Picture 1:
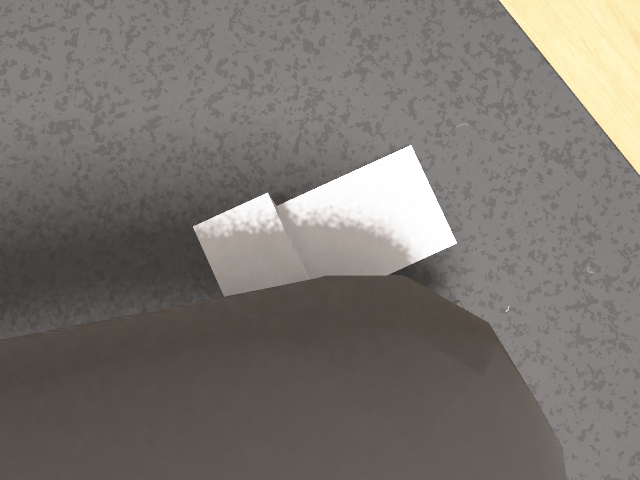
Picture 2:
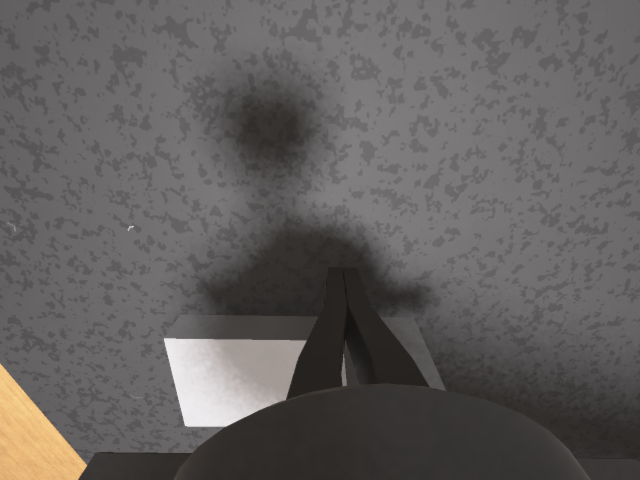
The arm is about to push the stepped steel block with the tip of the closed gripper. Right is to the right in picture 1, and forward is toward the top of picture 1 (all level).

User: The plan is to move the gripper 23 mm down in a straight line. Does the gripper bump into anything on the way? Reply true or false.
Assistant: true
